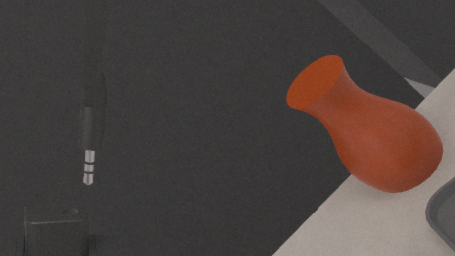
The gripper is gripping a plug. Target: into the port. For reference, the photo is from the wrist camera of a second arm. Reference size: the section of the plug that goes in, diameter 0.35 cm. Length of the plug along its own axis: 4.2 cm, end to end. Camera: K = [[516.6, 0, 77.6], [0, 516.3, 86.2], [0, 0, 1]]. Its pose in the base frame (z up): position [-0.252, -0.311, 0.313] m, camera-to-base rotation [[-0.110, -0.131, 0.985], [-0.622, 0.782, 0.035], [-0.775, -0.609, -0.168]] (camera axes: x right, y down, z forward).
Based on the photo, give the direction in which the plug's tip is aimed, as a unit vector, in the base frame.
[0.04, 0.82, -0.58]
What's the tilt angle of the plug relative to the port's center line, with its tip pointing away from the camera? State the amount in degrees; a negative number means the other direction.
2
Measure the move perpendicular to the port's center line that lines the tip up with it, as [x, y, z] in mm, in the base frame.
[-26.5, 6.2, 7.5]
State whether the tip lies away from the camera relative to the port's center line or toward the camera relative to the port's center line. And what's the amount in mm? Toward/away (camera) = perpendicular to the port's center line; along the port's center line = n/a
away, 27 mm
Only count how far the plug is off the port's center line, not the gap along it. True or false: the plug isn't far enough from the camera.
False
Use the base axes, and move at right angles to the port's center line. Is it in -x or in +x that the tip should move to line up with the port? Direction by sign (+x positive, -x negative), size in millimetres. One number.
-27
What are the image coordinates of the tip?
(88, 183)
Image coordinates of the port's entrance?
(68, 211)
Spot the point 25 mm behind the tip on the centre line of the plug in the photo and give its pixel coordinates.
(92, 118)
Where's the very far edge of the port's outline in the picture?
(68, 209)
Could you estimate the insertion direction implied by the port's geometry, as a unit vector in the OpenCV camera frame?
[0.01, 0.99, 0.13]
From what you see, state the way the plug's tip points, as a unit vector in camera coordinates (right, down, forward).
[-0.06, 0.98, 0.17]
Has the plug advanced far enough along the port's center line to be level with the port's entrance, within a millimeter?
yes
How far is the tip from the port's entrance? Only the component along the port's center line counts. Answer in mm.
0 mm
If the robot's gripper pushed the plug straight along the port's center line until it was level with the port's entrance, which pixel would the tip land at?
(88, 183)
